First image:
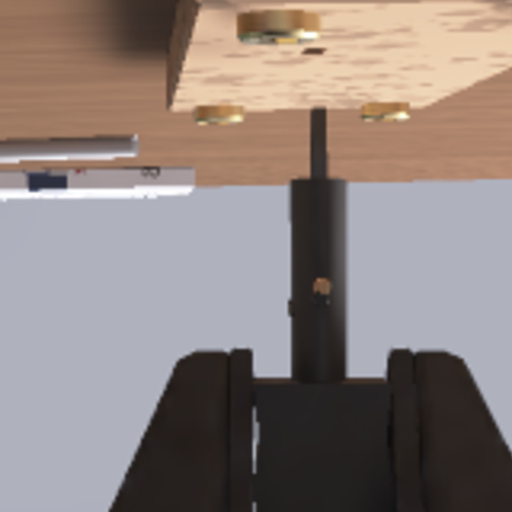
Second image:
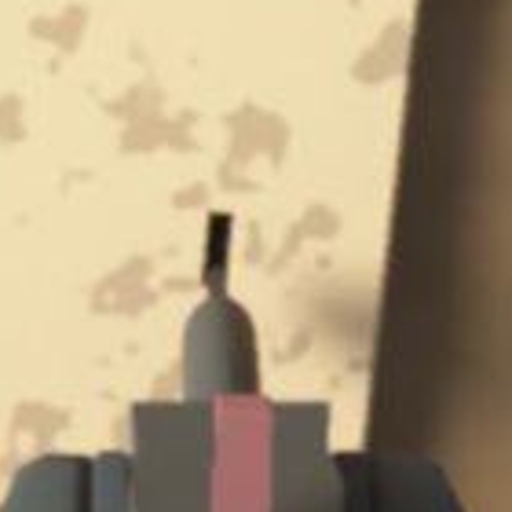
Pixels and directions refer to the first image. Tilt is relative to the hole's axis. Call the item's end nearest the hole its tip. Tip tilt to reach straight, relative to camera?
2° toward the camera.

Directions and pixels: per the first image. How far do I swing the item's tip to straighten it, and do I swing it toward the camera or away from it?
2°, toward the camera

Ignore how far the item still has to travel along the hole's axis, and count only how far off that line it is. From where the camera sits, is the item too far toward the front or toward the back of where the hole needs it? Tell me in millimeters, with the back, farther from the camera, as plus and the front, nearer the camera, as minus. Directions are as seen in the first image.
-1.1 mm

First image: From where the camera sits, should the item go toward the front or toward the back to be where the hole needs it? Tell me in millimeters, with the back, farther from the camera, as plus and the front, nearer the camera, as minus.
+1.1 mm

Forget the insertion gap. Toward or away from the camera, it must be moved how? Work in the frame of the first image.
Away from the camera
